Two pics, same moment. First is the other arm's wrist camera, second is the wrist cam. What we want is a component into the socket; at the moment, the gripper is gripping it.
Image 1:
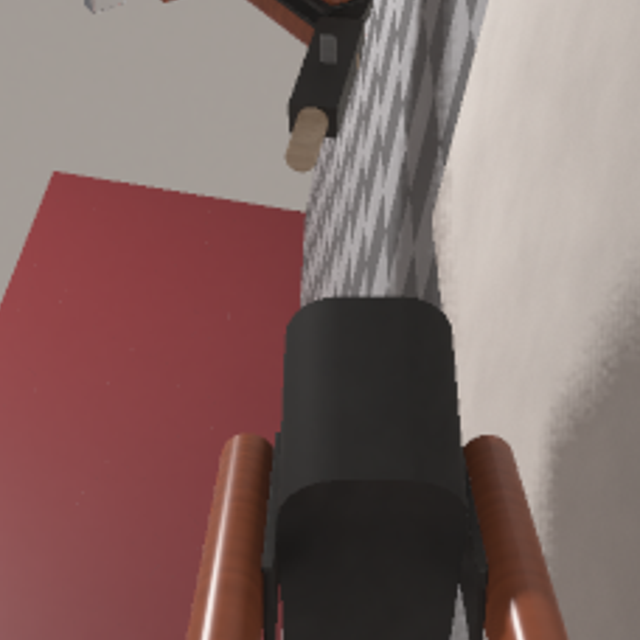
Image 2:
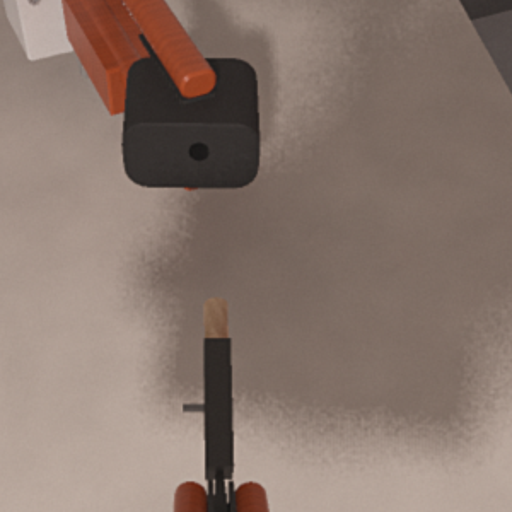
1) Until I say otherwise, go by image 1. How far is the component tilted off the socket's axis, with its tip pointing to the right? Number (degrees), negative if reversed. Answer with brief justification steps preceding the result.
Tip at [300, 159]
50 mm back along its center line: [346, 19]
If it were straight, that would be at [305, 13]
The difference has a component of 41.2 px to the right
At about 4.83 px/mm, that's 41.2 / 4.83 = 8.5 mm
Its back end leans asin(8.5 / 50) = 10° that way, so its tip points to the left
Answer: -10
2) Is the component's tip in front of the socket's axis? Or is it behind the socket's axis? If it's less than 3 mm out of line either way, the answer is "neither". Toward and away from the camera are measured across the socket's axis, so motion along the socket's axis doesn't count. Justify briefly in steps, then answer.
Image 1: tip at [300, 159], socket at [349, 414]
Image 2: tip at [215, 303], socket at [199, 151]
Let g be the gap along the axis, d the offset away from image 1's camera, and s the offset to the right in image 1
s ≈ -8.5 mm
In image 1 it looks 46.1 mm out along the axis: 0.74 g - 0.68 d - 0.02 s = 46.1
In image 2 it looks 4.4 mm across the axis (right is positive): 1.0 d + 0.02 s = 4.4
Solving: g = 66.3 mm, d = 4.6 mm
Answer: Behind
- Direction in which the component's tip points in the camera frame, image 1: [-0.18, 0.75, -0.63]
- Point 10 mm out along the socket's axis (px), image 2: [198, 175]
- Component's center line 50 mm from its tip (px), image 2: [219, 496]
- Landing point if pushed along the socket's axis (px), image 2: [214, 125]
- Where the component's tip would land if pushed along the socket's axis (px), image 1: [290, 434]
